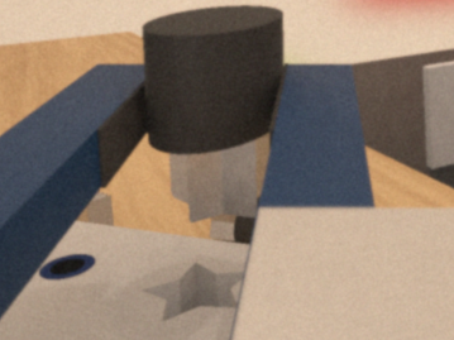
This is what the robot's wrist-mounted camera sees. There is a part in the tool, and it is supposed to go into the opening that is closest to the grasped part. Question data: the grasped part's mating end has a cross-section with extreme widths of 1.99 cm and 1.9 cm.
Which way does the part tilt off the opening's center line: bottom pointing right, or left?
Left

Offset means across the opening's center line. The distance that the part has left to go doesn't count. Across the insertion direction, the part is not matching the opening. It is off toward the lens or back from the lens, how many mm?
Back from the lens, 8.5 mm.

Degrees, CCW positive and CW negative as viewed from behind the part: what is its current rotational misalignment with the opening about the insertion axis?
-3.5°

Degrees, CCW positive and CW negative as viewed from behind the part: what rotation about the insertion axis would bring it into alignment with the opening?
3.5°

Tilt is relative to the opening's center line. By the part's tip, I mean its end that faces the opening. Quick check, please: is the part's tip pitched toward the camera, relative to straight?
No

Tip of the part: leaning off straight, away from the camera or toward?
Away
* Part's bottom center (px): (222, 200)
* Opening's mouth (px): (198, 289)
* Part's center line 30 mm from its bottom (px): (217, 52)
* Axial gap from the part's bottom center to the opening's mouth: 12.9 mm
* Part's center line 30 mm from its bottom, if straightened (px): (210, 50)
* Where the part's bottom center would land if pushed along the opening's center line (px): (227, 263)
